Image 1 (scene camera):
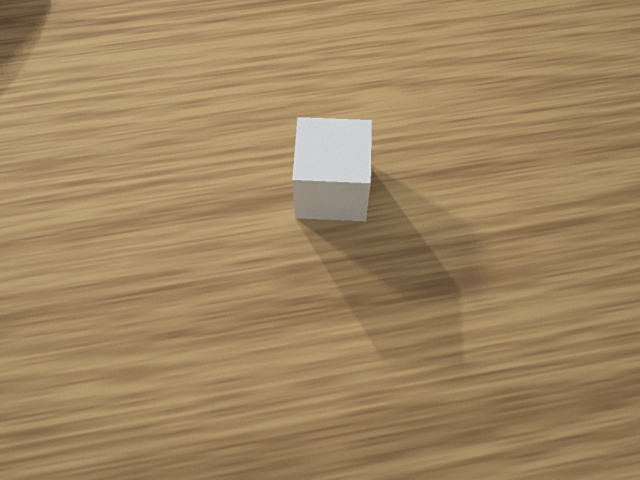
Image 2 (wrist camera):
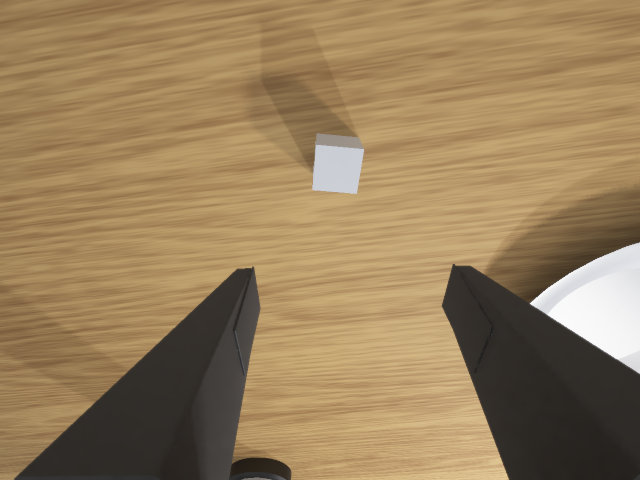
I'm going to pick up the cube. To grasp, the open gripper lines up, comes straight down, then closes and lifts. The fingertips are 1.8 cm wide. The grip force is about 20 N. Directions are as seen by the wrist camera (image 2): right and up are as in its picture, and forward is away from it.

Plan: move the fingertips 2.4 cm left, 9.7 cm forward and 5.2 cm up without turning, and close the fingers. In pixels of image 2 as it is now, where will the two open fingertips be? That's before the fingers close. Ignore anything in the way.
(250, 183) and (347, 182)

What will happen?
A finger hits the cube on the way in.

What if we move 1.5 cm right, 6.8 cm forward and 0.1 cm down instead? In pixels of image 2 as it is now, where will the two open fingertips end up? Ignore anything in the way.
(310, 270) and (423, 268)

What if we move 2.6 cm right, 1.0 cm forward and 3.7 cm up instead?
(335, 181) and (508, 178)

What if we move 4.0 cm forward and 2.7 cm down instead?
(275, 332) and (410, 331)

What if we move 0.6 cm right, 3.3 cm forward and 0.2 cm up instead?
(286, 272) and (429, 270)

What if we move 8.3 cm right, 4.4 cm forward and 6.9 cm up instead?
(452, 127) and (584, 125)

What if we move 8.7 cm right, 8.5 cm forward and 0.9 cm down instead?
(431, 281) and (534, 280)

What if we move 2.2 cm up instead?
(257, 220) and (446, 217)
